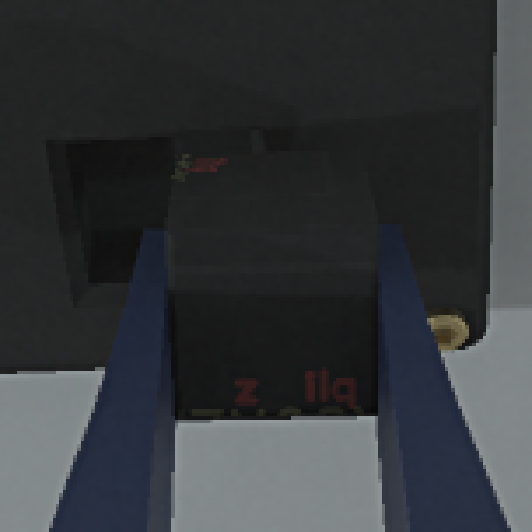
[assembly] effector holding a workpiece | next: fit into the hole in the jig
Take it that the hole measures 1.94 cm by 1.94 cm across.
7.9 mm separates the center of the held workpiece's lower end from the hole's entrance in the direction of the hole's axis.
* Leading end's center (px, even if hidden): x=271, y=236
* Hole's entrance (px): x=165, y=221
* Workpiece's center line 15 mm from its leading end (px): x=273, y=288
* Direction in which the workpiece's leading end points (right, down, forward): [-0.01, -0.31, 0.95]
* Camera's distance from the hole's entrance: 17.1 cm
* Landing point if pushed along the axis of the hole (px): x=270, y=190

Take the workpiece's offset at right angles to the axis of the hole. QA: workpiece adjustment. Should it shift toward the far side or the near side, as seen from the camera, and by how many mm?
Far side, 4.4 mm

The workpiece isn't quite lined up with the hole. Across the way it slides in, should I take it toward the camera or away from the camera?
away

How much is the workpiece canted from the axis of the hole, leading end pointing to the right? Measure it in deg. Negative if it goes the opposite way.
1

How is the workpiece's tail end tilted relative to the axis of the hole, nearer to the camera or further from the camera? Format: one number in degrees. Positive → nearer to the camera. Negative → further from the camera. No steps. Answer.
19

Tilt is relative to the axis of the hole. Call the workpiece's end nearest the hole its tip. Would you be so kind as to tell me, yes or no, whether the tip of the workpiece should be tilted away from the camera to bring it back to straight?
No
